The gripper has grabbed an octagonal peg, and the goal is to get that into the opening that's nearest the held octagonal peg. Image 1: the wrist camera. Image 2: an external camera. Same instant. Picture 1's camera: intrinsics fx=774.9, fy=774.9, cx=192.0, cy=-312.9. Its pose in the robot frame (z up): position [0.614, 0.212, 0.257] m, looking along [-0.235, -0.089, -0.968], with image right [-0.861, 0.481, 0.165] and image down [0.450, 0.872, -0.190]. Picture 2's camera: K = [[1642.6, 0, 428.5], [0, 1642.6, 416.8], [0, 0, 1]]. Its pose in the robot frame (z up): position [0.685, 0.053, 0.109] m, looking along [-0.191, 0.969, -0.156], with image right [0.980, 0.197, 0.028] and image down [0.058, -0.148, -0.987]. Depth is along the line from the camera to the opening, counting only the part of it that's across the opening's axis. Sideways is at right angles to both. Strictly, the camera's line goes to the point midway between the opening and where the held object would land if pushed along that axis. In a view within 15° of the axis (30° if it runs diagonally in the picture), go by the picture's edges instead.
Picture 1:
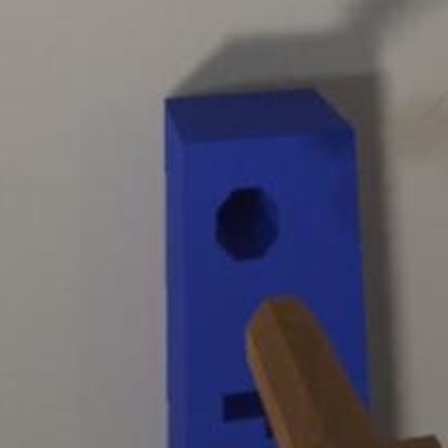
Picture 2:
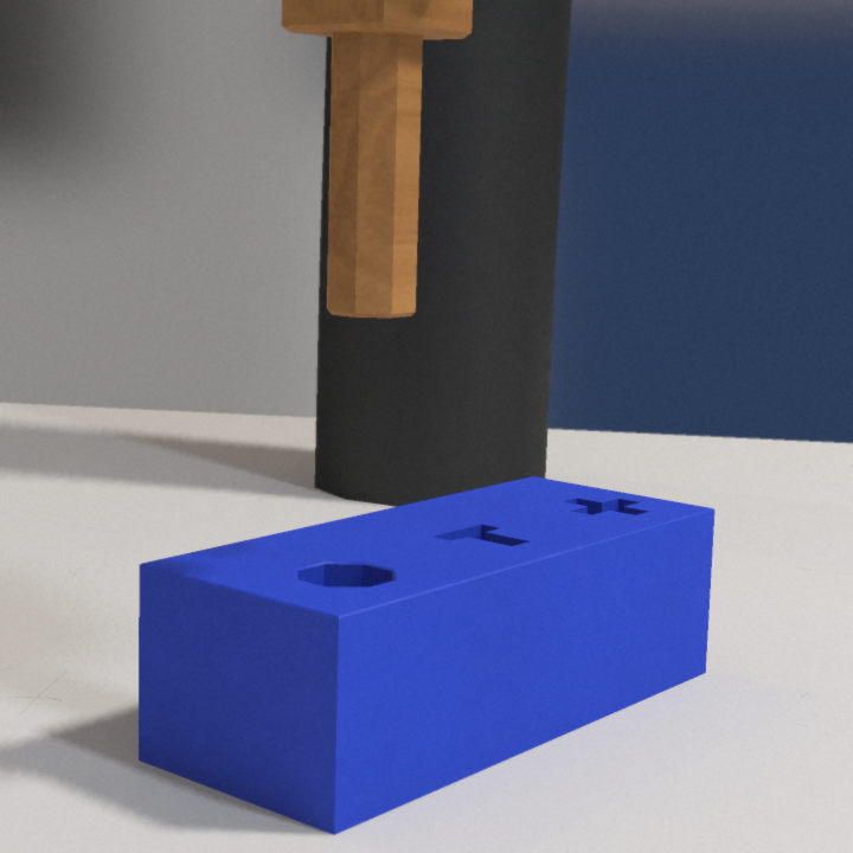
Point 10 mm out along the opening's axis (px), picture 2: [347, 518]
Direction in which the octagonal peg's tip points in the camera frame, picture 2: [-0.03, 0.99, 0.16]
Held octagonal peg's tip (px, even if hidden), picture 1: [280, 334]
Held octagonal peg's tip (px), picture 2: [370, 313]
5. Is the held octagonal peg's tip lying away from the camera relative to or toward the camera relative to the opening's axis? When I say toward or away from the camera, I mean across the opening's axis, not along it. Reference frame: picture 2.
Toward
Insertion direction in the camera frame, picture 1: [-0.16, 0.19, 0.97]
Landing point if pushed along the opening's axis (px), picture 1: [232, 226]
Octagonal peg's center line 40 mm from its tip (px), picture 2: [376, 71]
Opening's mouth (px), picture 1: [248, 223]
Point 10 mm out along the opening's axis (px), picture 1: [257, 243]
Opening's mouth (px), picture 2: [345, 574]
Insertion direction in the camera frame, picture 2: [-0.03, 0.99, 0.16]
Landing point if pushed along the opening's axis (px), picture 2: [364, 578]
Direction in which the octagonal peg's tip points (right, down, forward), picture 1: [-0.16, 0.19, 0.97]
